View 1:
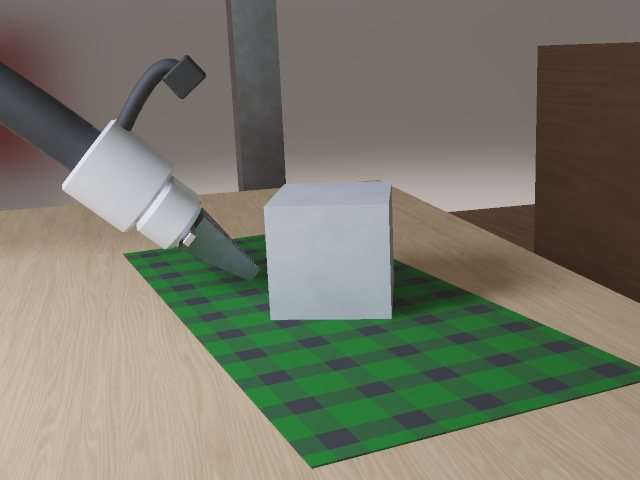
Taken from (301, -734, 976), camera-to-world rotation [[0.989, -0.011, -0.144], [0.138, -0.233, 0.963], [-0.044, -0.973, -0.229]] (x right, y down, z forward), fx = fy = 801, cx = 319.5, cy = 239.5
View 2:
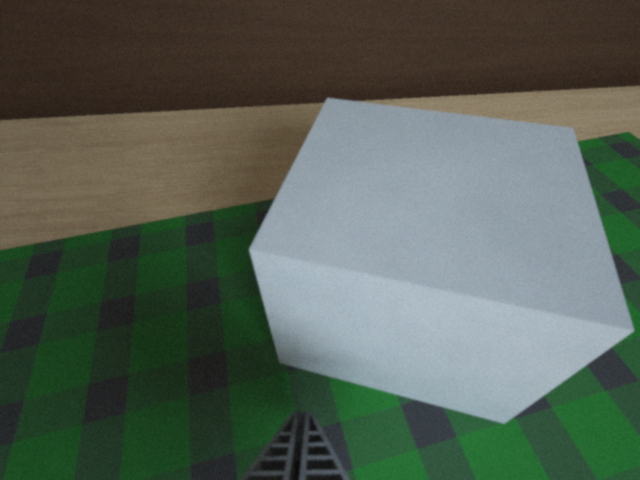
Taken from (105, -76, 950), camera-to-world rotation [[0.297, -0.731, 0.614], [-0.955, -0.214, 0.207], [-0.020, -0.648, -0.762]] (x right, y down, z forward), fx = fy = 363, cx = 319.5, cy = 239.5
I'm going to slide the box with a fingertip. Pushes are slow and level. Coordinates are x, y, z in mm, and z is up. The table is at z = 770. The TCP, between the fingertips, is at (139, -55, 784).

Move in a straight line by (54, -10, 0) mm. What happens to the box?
It slides, and turns clockwise by about 10° (seen from above).

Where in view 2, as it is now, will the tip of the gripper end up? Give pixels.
(355, 319)

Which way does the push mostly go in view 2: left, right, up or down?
up

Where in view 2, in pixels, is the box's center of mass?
(413, 255)

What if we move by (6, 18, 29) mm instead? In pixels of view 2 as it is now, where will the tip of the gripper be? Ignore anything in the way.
(257, 373)
